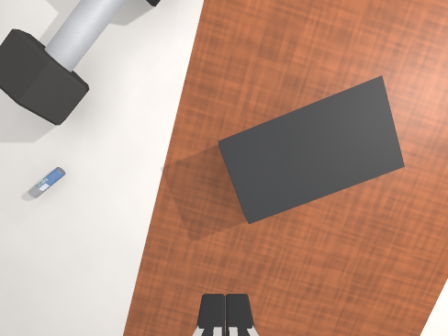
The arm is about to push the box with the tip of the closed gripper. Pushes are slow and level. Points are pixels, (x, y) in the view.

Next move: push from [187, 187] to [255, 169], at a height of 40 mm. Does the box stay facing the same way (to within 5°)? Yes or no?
Yes
